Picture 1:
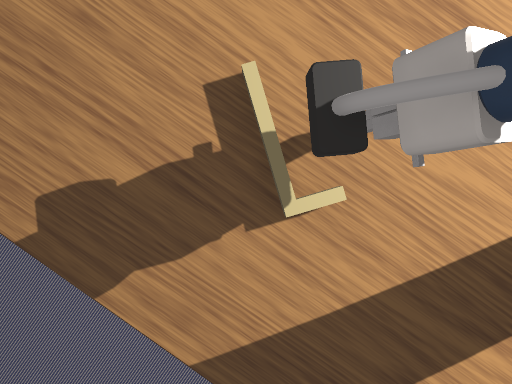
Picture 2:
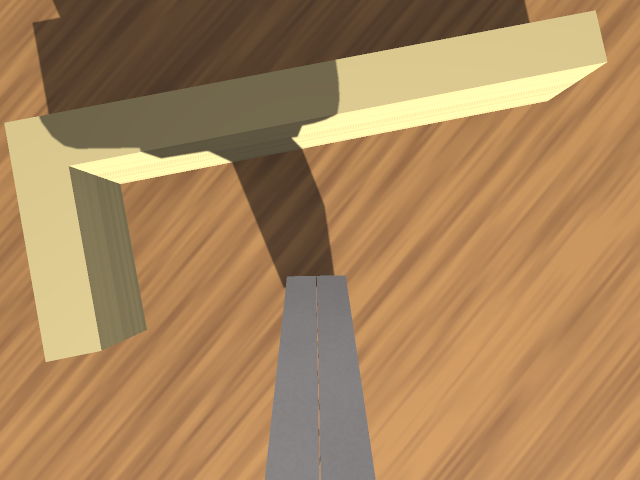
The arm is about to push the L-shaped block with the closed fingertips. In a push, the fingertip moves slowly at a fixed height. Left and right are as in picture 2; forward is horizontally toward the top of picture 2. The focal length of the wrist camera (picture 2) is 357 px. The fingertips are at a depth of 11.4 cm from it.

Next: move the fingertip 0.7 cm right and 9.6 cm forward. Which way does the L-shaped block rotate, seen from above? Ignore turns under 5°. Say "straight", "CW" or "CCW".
CCW
